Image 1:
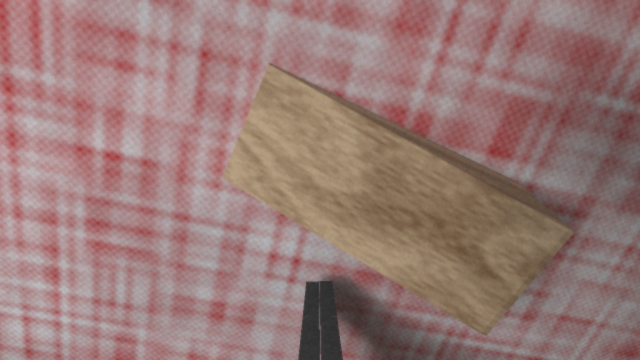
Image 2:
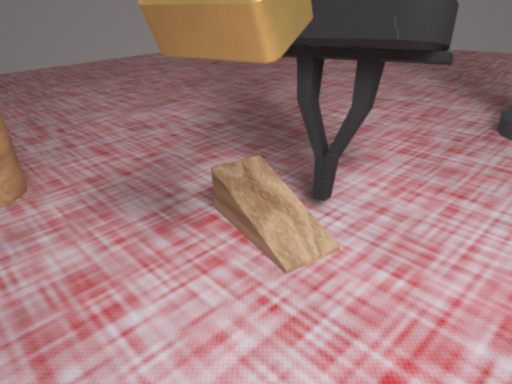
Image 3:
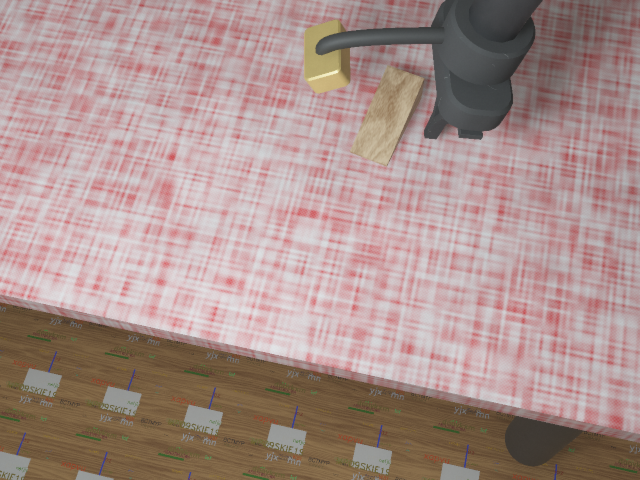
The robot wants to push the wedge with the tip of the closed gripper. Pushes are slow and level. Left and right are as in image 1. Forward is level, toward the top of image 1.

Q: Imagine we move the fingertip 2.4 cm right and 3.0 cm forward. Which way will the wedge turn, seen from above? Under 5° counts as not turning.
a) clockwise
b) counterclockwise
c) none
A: c

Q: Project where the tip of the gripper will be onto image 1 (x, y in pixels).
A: (390, 219)
